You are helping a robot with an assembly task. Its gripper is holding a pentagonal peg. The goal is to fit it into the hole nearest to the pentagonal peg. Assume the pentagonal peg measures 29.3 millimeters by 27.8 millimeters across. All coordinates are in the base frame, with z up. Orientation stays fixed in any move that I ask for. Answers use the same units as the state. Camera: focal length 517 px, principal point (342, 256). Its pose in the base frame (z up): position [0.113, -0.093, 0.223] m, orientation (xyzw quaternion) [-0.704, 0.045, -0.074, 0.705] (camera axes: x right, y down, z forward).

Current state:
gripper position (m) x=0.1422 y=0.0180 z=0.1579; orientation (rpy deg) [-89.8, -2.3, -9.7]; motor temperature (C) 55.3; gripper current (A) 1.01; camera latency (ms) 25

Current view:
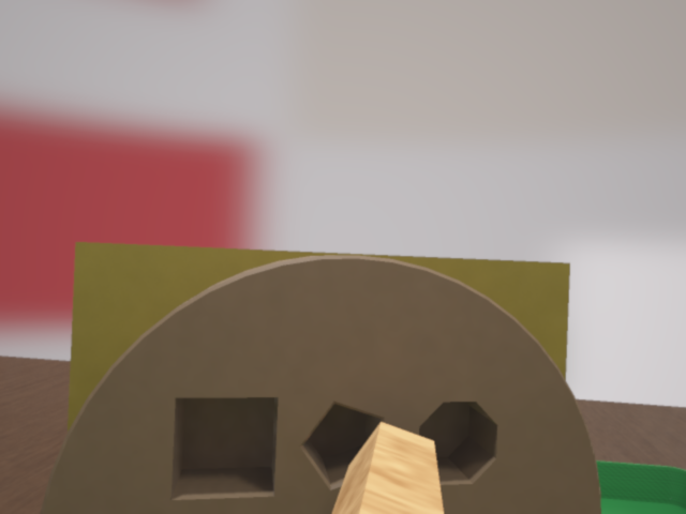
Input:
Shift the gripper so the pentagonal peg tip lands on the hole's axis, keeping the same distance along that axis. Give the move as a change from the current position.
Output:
x=-0.0133 y=0.0000 z=0.0011

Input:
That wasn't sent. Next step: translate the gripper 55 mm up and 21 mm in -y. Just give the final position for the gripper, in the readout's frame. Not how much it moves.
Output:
x=0.1422 y=-0.0030 z=0.2129
